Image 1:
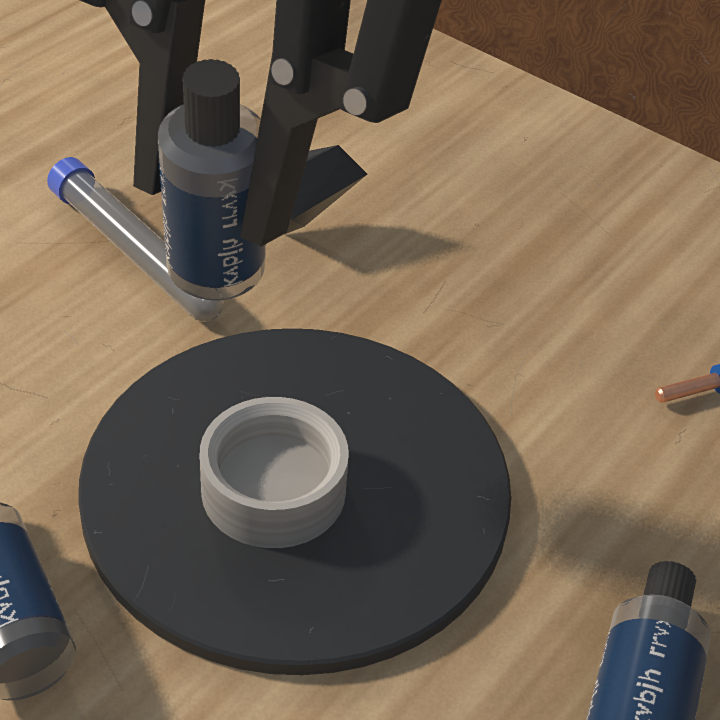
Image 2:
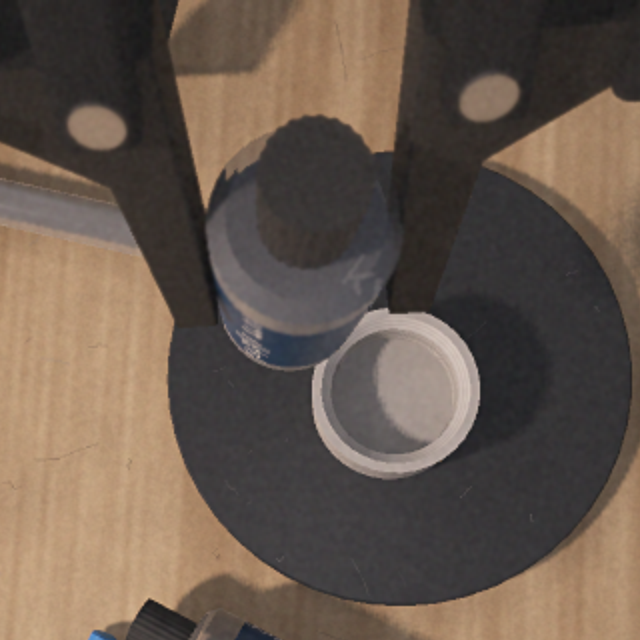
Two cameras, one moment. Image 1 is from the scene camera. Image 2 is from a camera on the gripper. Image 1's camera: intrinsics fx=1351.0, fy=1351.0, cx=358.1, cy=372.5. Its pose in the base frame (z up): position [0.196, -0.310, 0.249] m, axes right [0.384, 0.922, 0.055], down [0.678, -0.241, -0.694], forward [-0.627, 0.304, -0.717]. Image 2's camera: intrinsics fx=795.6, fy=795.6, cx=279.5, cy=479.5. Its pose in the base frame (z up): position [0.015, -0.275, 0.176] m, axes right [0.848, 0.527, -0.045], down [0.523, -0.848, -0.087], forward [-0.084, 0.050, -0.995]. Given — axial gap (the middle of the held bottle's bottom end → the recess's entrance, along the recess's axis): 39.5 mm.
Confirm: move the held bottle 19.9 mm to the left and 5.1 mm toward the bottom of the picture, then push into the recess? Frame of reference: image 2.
No. That move goes the wrong way. Swing the held bottle's upper end 5° to the left and 5° toward the top of the picture, pivoting on its lower end. Move the held bottle 19.9 mm to the right and 5.1 mm toward the bottom of the picture. Then push it straight in.
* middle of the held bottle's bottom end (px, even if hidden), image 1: (216, 269)
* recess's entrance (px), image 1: (274, 451)
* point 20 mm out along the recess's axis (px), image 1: (275, 389)
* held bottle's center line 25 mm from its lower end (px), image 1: (214, 184)
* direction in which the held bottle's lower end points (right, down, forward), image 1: [-0.07, 0.60, 0.80]
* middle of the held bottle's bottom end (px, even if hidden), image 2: (288, 304)
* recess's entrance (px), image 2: (395, 389)
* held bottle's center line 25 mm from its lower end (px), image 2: (298, 259)
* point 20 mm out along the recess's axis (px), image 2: (407, 366)
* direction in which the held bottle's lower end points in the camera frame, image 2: [-0.04, -0.01, 1.00]
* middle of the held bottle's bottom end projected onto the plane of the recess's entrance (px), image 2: (295, 365)
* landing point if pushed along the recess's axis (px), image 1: (219, 397)
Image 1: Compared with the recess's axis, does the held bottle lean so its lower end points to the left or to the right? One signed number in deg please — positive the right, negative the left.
0
